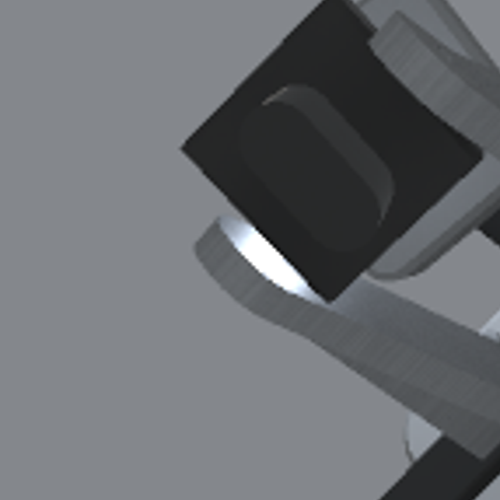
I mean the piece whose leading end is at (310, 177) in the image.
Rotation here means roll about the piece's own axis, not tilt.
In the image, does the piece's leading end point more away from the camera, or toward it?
Toward
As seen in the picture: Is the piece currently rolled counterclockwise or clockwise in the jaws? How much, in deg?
4° clockwise
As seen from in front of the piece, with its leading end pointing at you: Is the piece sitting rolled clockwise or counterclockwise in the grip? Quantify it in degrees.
4° clockwise
